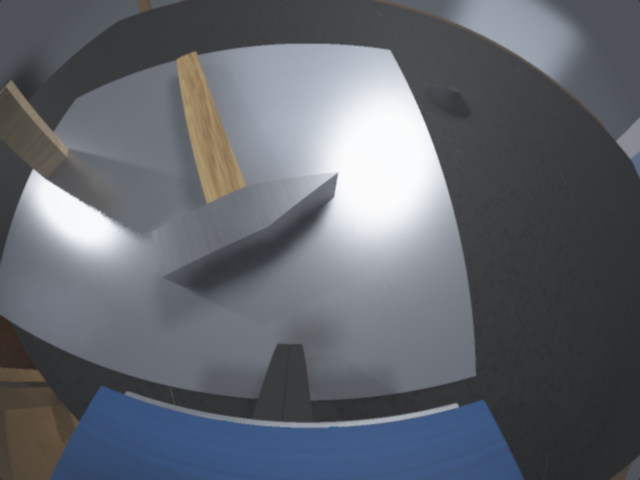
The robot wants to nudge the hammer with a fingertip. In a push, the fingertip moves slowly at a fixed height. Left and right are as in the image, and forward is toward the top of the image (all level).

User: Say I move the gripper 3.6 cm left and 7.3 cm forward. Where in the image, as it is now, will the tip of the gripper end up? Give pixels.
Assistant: [233, 218]

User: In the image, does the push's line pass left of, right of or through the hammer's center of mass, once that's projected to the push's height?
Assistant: Through it

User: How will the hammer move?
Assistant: It slides along with almost no turn.
